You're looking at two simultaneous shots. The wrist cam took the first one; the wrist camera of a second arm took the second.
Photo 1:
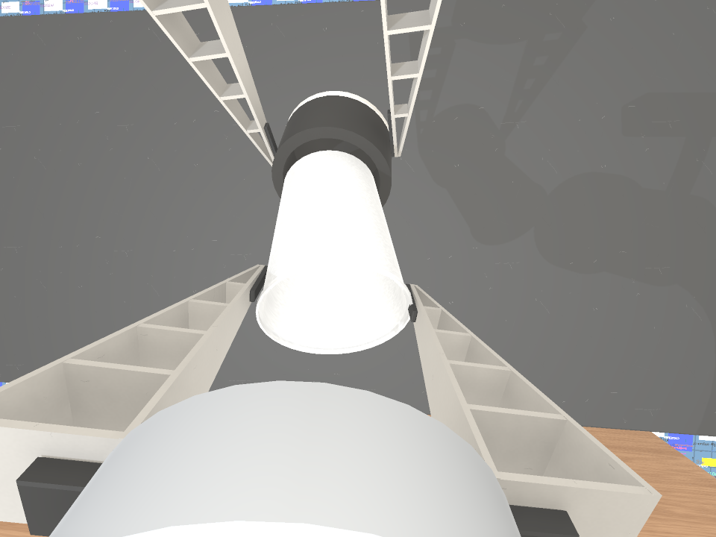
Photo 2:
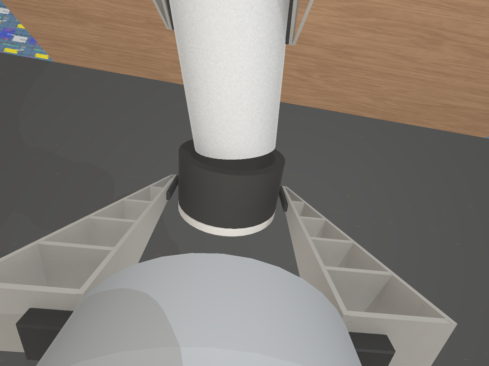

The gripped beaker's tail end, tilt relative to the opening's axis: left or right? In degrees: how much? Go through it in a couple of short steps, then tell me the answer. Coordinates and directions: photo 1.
Tip at [329, 190]
50 mm back along its center line: [332, 253]
If it were straight, that would be at [318, 252]
The difference has a component of 14.1 px right
At about 2.02 px/mm, that's 14.1 / 2.02 = 7.0 mm
Its tail end leans asin(7.0 / 50) = 8° that way, so its tip points left
Final answer: 8° right
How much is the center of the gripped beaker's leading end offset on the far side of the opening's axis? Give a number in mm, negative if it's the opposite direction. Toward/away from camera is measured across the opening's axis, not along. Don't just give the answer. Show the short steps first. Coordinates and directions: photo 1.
Photo 1: tip at [329, 190], opening at [331, 182]
Photo 2: tip at [235, 145], opening at [232, 152]
Let g be the gap along the axis, d the offset away from photo 1's camera, and s the offset to the right in photo 1
s ≈ -0.1 mm
In photo 1 it looks 4.6 mm out along the axis: 0.6 g + 0.8 d = 4.6
In photo 2 it looks 4.6 mm out along the axis: 0.94 g + 0.33 d + 0.12 s = 4.6
Solving: g = 3.9 mm, d = 2.8 mm
Final answer: 2.8
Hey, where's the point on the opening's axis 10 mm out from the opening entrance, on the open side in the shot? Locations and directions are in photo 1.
[329, 193]
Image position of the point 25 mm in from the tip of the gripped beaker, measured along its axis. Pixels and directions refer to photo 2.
[233, 107]
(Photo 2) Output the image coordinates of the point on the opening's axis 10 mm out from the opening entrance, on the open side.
[234, 138]
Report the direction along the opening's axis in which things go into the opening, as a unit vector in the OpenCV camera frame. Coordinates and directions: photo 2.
[-0.12, 0.89, 0.45]
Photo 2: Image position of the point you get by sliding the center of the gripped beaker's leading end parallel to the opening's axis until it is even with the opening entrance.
[234, 151]
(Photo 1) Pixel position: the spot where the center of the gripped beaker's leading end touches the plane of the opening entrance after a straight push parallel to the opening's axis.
[330, 186]
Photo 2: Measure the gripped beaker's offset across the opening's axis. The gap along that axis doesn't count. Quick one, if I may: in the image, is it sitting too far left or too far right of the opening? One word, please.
right
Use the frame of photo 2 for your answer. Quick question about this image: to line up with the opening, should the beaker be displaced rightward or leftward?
It should be displaced leftward.
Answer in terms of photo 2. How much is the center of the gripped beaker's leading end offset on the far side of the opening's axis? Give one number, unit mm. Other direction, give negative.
2.7
